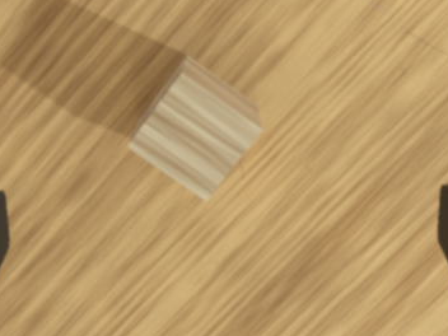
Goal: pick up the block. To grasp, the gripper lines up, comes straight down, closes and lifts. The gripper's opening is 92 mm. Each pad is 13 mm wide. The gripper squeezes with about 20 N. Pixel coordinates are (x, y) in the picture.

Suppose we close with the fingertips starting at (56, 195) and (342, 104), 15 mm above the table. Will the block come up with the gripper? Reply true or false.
true
